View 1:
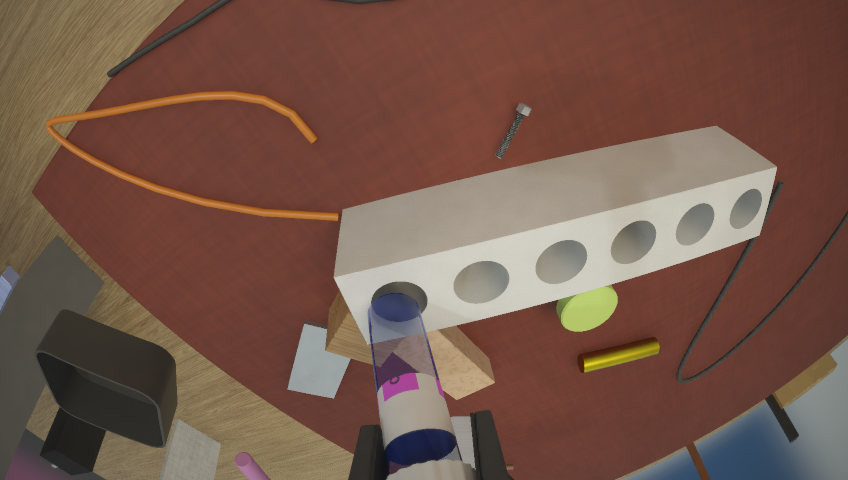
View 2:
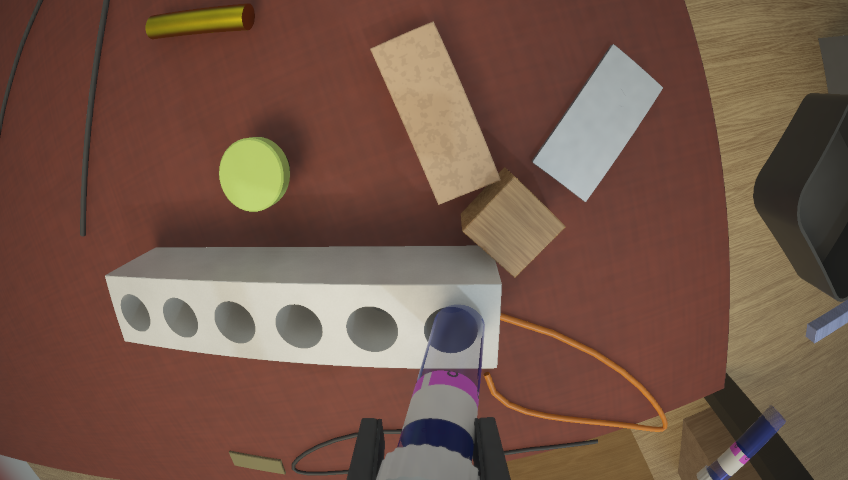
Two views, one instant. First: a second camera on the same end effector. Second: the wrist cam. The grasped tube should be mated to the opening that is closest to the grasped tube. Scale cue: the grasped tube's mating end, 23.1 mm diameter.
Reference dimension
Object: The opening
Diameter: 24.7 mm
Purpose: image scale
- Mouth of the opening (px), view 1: (399, 302)
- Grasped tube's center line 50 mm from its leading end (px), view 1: (411, 402)
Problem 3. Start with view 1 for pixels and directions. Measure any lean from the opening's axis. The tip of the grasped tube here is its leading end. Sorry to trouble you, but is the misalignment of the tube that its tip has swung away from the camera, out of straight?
Yes
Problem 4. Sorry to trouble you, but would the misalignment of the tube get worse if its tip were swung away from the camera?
Yes
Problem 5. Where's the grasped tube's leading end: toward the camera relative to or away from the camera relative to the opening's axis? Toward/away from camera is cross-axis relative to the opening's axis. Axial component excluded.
Away
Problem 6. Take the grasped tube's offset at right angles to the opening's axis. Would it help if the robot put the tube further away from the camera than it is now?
No
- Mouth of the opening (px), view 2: (450, 330)
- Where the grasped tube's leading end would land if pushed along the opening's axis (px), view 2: (459, 323)
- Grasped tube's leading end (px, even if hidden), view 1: (393, 312)
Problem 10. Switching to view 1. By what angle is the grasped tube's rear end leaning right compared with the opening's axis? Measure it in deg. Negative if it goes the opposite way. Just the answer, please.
5
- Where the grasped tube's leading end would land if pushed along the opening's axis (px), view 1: (393, 310)
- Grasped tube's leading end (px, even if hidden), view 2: (459, 325)
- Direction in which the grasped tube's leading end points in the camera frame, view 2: [0.17, -0.36, 0.92]
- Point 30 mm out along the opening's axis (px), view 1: (403, 356)
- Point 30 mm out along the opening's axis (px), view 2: (450, 368)
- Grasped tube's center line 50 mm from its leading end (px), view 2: (444, 402)
